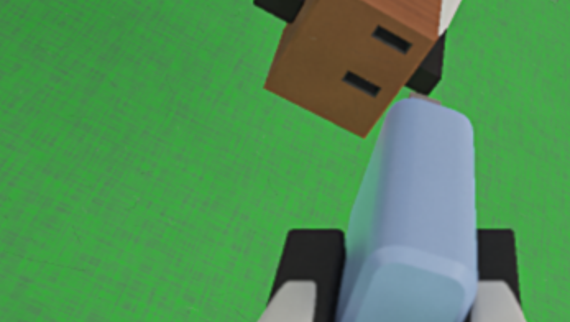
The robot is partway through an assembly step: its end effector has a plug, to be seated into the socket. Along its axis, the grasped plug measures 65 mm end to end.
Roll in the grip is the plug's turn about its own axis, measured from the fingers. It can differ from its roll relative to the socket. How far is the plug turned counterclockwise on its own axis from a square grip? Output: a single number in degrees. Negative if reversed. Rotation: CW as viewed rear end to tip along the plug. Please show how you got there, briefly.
Across its tip, its midline runs from (399, 120) to (429, 130)
Square in the fingers, that would run from (398, 125) to (430, 125)
So it's rolled about 20° clockwise
Answer: -20
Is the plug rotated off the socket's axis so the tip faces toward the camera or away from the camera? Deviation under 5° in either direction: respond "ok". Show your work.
Tip at (414, 125)
50 mm back along its center line: (400, 279)
If it were straight, that would be at (389, 321)
The difference has a component of 38.7 px toward the camera
At about 4.15 px/mm, that's 38.7 / 4.15 = 9.3 mm
Its rear end leans asin(9.3 / 50) = 11° that way, so its tip points away from the camera
Answer: Away
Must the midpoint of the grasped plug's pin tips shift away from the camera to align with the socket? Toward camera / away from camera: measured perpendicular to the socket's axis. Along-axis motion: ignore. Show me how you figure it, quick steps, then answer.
Tip at (414, 125), socket at (376, 62)
Gap along the axis ≈ 9.2 mm
Pushed straight in, it lands at (418, 98)
Its miss has a component of 27.6 px away from the camera
Scale that way ≈ 4.03 px/mm
Offset = 27.6 / 4.03 = 6.8 mm
Answer: No
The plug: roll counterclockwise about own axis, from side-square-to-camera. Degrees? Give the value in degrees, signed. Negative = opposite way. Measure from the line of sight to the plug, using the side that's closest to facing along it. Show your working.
Across its tip, its midline runs from (399, 120) to (429, 130)
Square to the camera, that would run from (398, 124) to (430, 127)
So it's rolled about 14° clockwise
Answer: -14
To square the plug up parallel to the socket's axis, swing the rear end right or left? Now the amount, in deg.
0°
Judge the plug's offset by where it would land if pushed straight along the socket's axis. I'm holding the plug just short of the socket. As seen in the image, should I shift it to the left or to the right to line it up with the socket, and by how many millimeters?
To the left, 9.5 mm
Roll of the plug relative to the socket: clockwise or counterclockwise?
Counterclockwise
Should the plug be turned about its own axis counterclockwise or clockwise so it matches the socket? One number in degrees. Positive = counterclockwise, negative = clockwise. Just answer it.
-12
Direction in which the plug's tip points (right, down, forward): [0.00, -0.57, 0.82]
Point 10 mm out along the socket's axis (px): (370, 92)
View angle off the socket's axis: 35°
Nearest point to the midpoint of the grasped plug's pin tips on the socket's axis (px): (371, 89)
